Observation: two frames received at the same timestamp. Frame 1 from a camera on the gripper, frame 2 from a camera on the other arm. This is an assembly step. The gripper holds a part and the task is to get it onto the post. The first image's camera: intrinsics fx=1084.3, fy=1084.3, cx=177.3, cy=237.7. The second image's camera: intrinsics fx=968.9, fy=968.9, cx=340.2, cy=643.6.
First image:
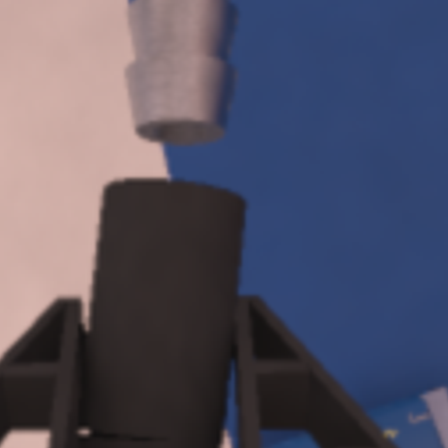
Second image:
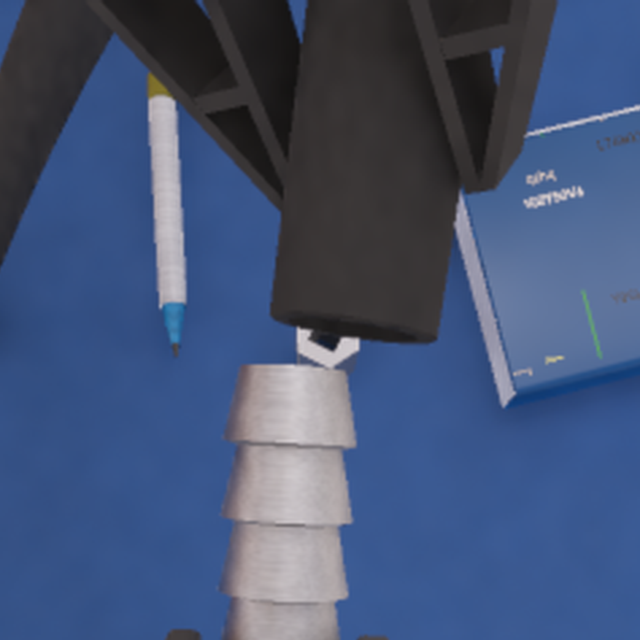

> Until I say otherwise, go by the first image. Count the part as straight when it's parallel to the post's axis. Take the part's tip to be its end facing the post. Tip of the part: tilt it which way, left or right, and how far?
4° to the left
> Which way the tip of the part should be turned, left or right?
It should be turned to the left.
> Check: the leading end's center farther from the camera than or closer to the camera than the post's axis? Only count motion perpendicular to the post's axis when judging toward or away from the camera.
farther
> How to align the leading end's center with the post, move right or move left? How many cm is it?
0.0 cm
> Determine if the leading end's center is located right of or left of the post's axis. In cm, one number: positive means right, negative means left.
0.0
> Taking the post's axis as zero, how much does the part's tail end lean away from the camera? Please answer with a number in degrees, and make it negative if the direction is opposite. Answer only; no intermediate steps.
2
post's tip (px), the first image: [179, 132]
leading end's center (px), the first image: [175, 194]
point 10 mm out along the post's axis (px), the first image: [177, 219]
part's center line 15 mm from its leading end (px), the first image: [162, 318]
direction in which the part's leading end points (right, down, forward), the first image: [0.10, -0.98, 0.16]
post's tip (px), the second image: [293, 369]
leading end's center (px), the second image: [353, 330]
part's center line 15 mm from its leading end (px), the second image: [374, 174]
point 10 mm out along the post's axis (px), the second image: [297, 259]
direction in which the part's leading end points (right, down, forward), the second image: [-0.14, 0.97, 0.21]
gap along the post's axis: 0.5 cm
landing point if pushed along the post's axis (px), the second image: [350, 379]
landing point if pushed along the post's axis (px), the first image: [176, 155]
